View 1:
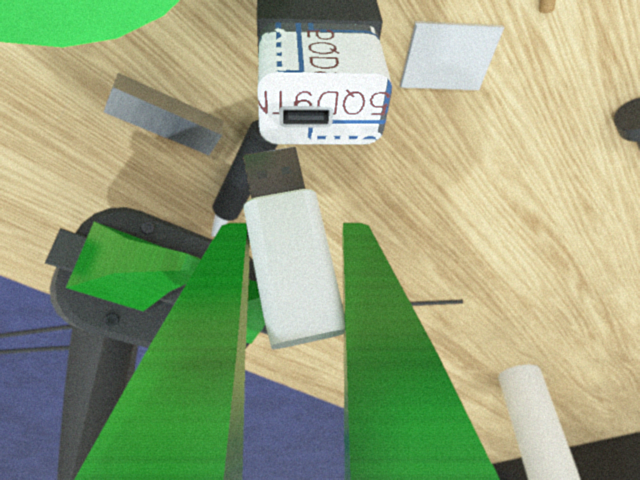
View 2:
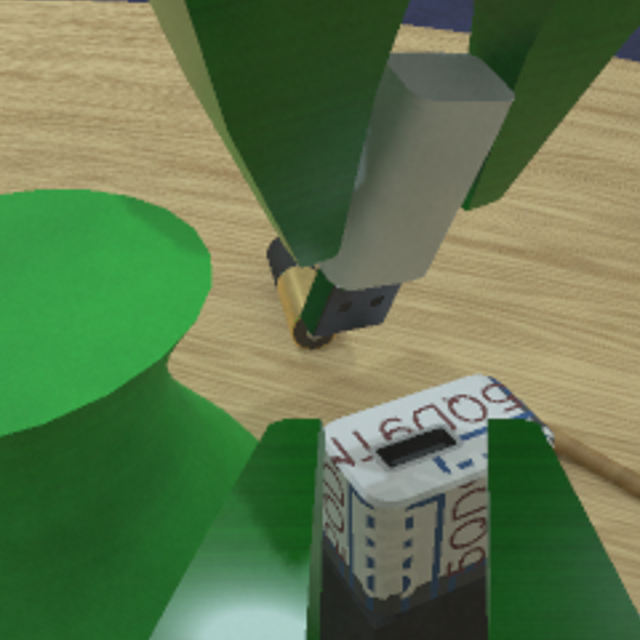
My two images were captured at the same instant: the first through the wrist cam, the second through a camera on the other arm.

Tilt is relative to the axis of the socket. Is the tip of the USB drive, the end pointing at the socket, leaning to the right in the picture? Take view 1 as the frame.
No
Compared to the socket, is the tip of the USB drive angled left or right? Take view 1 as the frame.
Left.
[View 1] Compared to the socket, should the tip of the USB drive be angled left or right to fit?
Right.
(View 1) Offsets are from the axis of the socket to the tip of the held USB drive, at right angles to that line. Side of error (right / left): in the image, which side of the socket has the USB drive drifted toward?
Left
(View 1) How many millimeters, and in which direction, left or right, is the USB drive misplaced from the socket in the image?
9.3 mm, left
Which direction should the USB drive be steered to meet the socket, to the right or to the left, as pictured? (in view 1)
It should be steered to the right.
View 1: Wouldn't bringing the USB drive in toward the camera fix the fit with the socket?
No
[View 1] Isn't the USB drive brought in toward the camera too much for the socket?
Yes
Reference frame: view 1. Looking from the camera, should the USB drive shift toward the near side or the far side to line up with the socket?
Far side
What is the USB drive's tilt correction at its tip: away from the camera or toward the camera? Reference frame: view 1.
The tip needs 19° away from the camera.
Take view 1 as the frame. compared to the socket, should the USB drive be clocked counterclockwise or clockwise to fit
clockwise
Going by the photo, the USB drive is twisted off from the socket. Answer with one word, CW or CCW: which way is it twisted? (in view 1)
CCW
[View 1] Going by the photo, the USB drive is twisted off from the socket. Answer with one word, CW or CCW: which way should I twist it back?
CW
